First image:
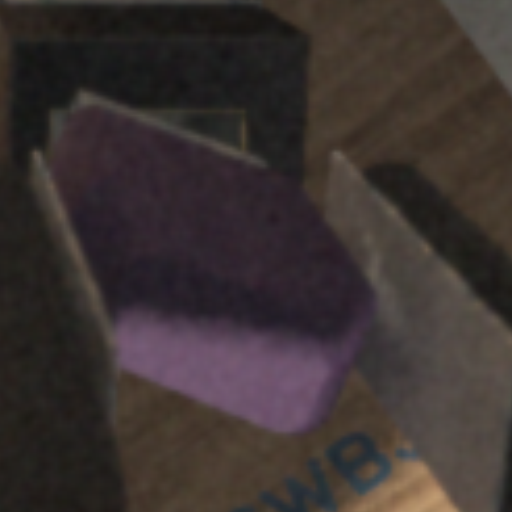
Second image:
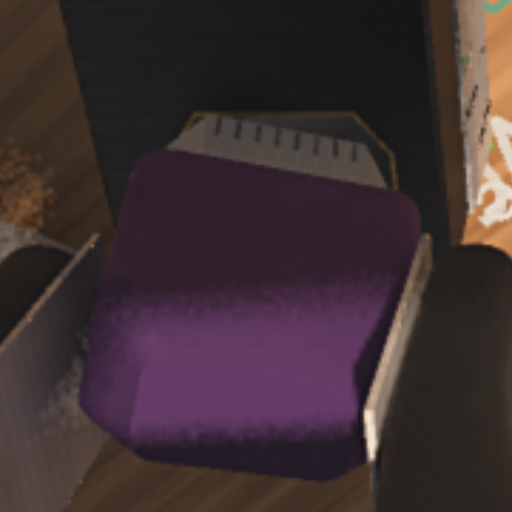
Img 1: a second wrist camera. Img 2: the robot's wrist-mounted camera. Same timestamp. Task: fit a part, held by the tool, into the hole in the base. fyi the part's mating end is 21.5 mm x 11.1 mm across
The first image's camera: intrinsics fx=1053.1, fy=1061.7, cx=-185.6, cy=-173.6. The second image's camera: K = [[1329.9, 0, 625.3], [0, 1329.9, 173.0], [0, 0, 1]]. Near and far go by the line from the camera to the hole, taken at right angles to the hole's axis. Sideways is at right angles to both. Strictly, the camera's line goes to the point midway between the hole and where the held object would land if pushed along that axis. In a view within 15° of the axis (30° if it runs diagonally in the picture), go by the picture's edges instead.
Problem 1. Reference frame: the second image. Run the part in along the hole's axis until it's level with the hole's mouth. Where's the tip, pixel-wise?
(282, 166)
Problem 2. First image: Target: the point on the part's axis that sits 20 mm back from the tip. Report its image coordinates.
(182, 248)
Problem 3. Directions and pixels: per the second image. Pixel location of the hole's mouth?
(282, 166)
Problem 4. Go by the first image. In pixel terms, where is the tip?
(151, 167)
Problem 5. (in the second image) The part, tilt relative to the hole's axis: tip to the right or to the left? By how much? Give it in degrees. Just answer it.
9° left
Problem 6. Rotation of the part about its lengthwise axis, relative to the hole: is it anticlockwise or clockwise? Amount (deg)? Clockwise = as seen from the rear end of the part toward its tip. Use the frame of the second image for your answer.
19° clockwise
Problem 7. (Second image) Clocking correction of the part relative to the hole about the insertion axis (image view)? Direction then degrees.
CCW 19 deg
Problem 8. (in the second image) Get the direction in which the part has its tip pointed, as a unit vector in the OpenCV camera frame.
[-0.16, -0.52, 0.84]
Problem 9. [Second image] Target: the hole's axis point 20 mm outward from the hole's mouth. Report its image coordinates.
(230, 282)
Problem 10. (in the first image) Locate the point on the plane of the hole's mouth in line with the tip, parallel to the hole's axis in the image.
(146, 160)
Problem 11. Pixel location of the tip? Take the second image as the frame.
(277, 175)
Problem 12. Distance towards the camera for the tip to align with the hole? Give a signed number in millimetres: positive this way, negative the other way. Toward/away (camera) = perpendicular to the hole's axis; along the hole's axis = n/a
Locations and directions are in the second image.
0.0
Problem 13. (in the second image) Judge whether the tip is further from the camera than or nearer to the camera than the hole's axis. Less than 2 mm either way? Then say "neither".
neither
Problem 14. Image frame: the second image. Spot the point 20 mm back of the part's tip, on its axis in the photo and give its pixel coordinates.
(263, 295)
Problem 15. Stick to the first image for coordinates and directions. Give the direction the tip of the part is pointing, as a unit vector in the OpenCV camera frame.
[0.17, -0.07, 0.98]
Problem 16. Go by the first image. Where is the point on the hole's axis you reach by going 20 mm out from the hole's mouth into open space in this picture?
(210, 243)
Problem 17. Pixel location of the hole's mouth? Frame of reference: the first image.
(146, 160)
